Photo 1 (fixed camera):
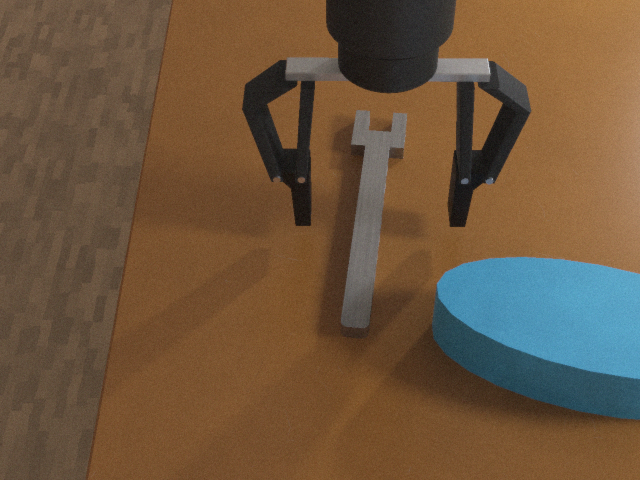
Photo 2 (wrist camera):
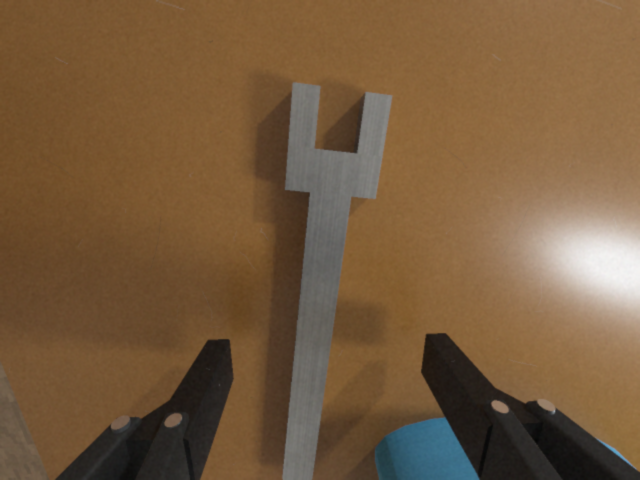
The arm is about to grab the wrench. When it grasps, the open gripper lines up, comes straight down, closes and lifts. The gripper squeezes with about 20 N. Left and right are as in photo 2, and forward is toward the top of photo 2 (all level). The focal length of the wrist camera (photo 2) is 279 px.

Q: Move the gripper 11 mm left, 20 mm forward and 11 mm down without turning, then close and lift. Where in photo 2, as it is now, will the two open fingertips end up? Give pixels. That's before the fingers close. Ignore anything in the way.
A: (210, 309) and (396, 305)

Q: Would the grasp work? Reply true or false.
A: true
